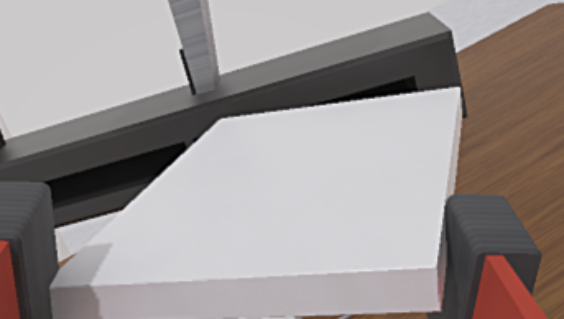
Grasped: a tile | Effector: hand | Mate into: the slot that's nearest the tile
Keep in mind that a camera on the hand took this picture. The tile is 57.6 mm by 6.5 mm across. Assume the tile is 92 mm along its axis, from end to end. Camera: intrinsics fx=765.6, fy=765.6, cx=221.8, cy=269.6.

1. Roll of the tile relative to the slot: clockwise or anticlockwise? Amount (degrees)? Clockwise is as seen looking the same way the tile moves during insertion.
Clockwise, 5.7 degrees
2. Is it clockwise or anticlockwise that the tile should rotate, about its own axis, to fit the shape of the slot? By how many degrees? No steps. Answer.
Anticlockwise, 5.7 degrees
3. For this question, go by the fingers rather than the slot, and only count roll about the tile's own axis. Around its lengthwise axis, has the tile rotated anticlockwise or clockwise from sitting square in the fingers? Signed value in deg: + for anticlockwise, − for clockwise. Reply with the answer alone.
13.1
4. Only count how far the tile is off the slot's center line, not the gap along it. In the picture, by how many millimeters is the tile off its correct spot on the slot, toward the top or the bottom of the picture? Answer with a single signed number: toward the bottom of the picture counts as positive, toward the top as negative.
-6 mm
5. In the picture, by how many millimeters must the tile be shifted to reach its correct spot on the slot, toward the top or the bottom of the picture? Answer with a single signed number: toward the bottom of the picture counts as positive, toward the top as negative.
+6 mm
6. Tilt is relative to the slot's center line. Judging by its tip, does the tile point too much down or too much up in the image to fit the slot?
up
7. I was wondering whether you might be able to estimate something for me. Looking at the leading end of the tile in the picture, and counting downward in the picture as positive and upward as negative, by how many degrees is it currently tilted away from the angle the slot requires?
-2.4°
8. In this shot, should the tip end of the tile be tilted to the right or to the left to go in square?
It should be tilted to the left.
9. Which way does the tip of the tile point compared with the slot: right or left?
Right
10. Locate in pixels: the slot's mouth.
(304, 123)
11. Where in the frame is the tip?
(335, 116)
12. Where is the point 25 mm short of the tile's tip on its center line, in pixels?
(315, 149)
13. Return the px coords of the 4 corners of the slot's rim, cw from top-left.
(192, 138), (414, 75), (421, 107), (202, 168)
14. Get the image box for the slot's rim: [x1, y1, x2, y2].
[192, 75, 421, 168]
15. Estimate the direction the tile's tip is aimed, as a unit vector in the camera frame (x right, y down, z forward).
[0.29, -0.44, 0.85]
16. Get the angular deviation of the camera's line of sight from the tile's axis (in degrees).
18.2 degrees
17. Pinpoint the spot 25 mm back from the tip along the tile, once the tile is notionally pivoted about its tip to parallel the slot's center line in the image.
(340, 145)
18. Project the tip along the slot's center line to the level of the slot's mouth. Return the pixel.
(333, 101)
